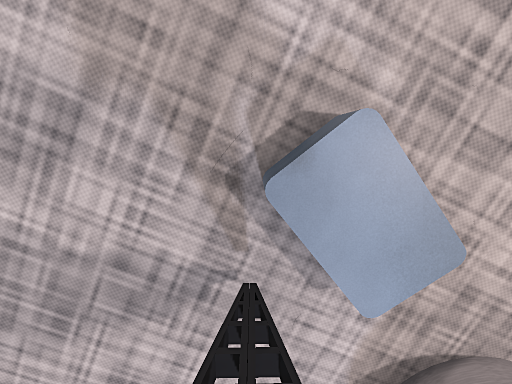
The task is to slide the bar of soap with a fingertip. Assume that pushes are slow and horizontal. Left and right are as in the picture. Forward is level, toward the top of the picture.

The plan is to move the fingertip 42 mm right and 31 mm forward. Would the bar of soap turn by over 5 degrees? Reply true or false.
false

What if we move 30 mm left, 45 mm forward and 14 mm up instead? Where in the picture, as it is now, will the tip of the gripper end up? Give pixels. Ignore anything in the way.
(179, 217)
